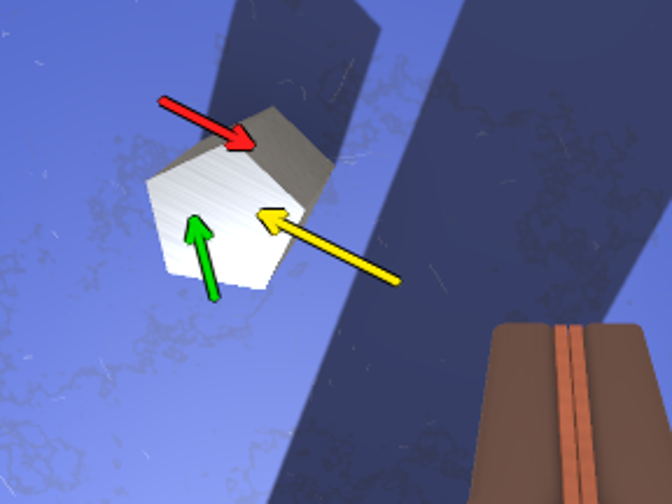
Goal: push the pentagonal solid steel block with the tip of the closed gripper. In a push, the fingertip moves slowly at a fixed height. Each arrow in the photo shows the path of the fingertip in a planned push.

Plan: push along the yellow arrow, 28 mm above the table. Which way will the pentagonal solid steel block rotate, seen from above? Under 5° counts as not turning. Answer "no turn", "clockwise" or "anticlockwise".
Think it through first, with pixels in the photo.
The push goes from [396, 281] to [262, 214].
In the photo, it goes mostly left.
The center of mass is at [245, 195]. Projected to the push's height, it's at [237, 203].
The push's line passes through the center of mass.
Pushing left, through the center of mass, slides it with almost no turn.
Answer: no turn
